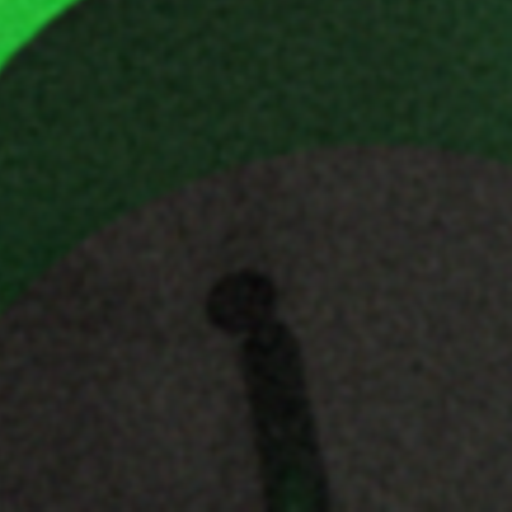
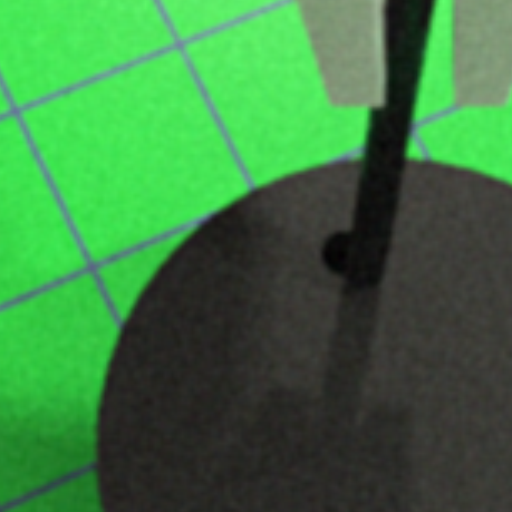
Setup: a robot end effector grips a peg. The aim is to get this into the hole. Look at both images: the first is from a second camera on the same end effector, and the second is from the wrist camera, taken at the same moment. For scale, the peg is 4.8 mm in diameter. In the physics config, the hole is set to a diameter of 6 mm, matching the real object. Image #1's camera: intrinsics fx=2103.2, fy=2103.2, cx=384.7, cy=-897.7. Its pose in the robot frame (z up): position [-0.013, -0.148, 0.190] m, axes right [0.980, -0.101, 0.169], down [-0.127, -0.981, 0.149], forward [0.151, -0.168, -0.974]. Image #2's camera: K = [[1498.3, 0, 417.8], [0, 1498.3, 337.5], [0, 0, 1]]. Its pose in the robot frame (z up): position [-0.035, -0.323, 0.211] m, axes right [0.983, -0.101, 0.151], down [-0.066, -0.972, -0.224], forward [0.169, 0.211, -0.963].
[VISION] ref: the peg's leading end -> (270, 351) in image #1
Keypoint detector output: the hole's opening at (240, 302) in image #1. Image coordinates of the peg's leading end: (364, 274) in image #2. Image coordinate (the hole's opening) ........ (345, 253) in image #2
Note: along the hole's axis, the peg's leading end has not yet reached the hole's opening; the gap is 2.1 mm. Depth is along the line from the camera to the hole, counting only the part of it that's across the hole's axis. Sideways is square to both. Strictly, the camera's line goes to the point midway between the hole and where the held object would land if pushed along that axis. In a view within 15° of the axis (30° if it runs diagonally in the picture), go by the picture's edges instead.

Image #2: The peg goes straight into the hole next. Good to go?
Not yet. Swing the peg's tail end 7° right and 14° towards the camera, pivoting on its leading end. Move the peg 3 mm left and 2 mm away from the camera. Then push it straight in.
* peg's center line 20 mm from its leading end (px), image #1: (293, 477)
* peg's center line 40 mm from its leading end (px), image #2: (400, 63)
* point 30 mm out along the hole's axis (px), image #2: (375, 173)
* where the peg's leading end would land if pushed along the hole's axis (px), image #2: (362, 278)
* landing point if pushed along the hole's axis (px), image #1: (267, 332)
